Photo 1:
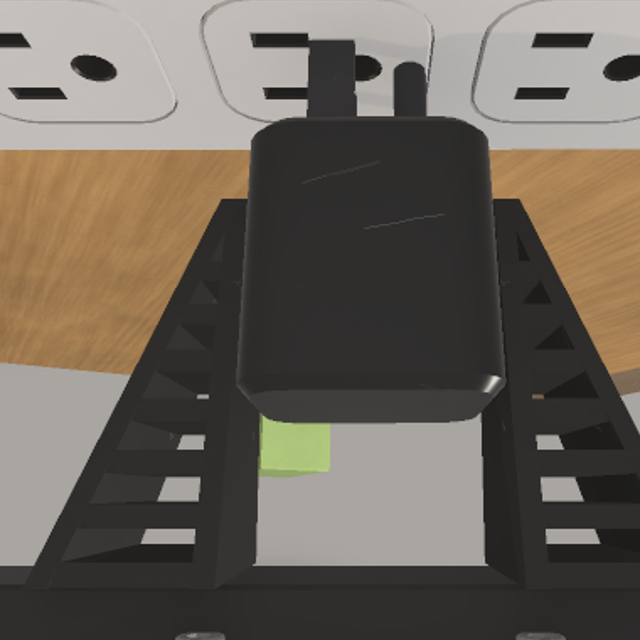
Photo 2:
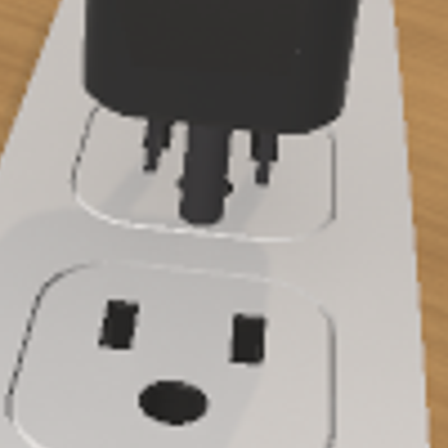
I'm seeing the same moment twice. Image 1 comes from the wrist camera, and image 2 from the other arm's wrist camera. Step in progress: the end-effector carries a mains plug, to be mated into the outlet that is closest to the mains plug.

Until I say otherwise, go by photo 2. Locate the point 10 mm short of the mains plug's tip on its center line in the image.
(212, 112)

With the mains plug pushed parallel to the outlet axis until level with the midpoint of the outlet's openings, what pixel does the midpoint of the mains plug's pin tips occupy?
(204, 191)

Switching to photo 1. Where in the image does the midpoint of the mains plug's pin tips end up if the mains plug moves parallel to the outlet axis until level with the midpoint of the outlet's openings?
(369, 68)

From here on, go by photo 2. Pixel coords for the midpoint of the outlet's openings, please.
(208, 159)

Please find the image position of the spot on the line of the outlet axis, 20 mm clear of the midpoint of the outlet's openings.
(223, 3)

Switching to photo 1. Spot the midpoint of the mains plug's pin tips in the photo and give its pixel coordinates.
(369, 69)

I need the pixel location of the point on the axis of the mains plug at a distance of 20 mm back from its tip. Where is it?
(369, 191)

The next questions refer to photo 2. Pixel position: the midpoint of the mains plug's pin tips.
(204, 190)

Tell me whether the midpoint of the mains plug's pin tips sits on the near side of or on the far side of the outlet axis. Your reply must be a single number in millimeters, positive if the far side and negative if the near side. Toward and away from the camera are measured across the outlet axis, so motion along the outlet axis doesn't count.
-7.2

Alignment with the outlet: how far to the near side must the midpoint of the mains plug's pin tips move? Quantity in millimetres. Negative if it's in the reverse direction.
-7.2

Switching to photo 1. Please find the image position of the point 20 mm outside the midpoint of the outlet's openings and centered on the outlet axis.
(316, 190)

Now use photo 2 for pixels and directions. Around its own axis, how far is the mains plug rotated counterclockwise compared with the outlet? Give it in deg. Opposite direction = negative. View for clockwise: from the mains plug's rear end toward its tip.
0

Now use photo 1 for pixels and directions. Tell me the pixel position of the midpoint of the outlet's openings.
(320, 68)

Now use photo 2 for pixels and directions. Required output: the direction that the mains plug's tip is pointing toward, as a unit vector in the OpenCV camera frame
[-0.05, 0.82, 0.57]
